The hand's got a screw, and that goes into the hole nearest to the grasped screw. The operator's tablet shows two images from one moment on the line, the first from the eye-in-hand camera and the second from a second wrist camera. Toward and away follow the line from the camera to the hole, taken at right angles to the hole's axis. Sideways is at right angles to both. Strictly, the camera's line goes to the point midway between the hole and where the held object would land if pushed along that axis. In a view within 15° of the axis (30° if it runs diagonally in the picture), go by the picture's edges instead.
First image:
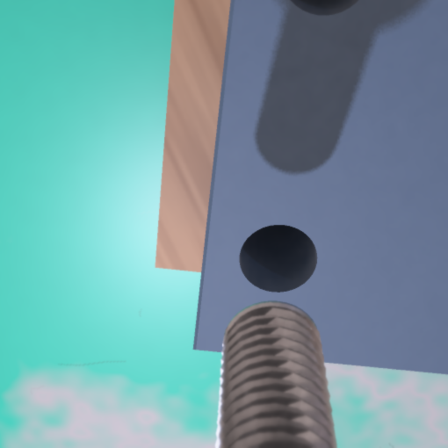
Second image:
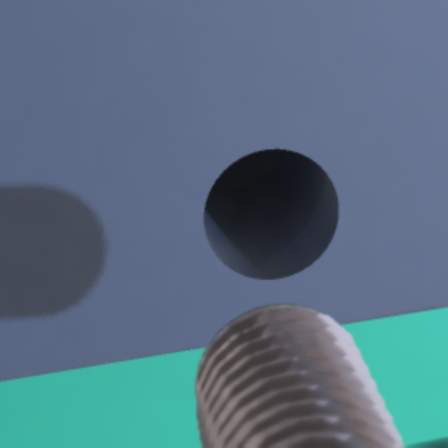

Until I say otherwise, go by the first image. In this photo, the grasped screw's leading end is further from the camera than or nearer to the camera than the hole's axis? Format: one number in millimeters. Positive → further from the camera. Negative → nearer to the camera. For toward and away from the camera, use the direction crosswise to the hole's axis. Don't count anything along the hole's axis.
-4.3

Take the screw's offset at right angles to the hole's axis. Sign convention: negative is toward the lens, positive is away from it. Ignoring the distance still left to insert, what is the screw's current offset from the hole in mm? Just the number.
-4.3

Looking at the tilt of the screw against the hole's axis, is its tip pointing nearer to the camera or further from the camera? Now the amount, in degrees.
further, 0.7 degrees

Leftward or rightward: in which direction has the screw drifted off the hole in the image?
Leftward

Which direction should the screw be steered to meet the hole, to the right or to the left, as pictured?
It should be steered to the right.
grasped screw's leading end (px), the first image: [271, 339]
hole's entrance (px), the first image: [278, 259]
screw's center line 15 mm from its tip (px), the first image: [275, 427]
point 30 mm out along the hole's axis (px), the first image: [287, 385]
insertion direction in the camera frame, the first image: [-0.01, -0.44, 0.90]
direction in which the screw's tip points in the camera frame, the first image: [-0.01, -0.43, 0.90]
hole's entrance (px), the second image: [272, 214]
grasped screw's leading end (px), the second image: [277, 379]
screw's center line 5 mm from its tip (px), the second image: [288, 413]
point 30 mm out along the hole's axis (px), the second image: [340, 359]
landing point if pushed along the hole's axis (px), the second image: [231, 246]
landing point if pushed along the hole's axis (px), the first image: [266, 235]

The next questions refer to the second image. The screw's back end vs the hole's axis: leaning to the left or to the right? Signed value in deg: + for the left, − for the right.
0.7
